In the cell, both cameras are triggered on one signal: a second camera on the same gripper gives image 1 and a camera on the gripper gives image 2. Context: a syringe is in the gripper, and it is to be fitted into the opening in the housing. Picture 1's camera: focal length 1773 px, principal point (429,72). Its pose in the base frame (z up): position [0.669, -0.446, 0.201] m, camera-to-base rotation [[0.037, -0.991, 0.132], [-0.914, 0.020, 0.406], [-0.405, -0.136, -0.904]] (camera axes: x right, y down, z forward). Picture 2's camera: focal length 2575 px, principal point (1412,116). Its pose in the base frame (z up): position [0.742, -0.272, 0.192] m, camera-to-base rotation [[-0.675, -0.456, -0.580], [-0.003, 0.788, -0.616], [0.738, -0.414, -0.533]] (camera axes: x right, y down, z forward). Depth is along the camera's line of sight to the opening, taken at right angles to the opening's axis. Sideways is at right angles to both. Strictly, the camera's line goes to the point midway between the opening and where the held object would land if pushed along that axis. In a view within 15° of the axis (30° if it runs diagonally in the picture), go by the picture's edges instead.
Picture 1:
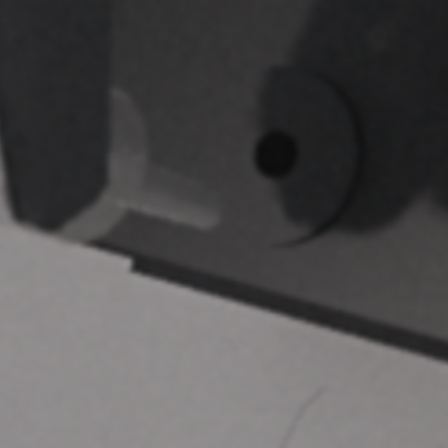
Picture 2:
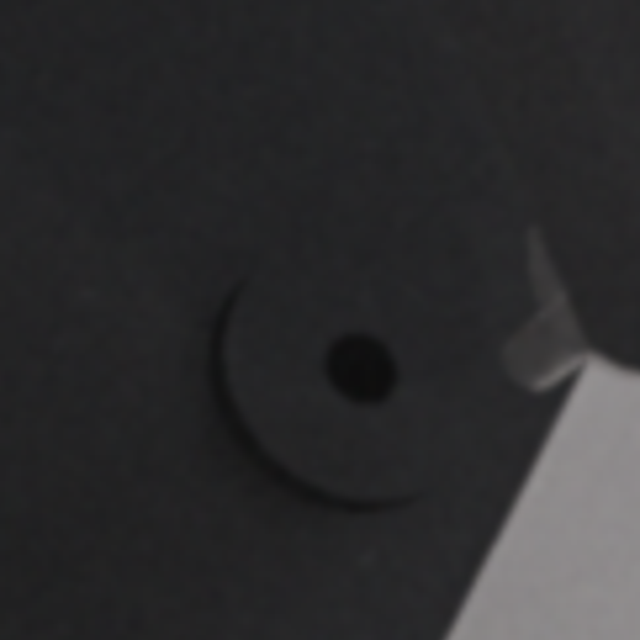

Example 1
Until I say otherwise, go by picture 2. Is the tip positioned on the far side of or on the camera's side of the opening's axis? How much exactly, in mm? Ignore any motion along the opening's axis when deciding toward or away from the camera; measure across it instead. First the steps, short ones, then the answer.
Picture 2: tip at (532,360), opening at (361,368)
Picture 1: tip at (208,208), opening at (275,154)
Let g be the gap along the axis, d the offset away from picture 2's camera, and s the offset downward in picture 2
s ≈ 5.6 mm
In picture 2 it looks 8.2 mm out along the axis: 0.59 g + 0.81 d - 0.02 s = 8.2
In picture 1 it looks 5.1 mm out along the axis: 0.49 g - 0.79 d + 0.36 s = 5.1
Solving: g = 10.5 mm, d = 2.6 mm
So: 2.6 mm to the far side

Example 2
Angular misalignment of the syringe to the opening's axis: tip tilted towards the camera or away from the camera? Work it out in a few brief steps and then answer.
If it were straight, the syringe would be seen about 39° from end-on
It's seen about 28° from end-on
Its tail end leans 39 - 28 = 11° towards the camera, so its tip points away from the camera
So: Away

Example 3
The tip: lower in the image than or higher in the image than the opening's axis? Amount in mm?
5.6 mm lower
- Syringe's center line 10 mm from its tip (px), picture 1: (139,184)
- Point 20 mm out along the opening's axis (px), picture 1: (167,133)
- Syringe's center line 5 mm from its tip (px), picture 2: (563,336)
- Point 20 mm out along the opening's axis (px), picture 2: (534,248)
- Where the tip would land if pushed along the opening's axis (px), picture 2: (442,419)
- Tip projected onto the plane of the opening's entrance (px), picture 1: (263,215)
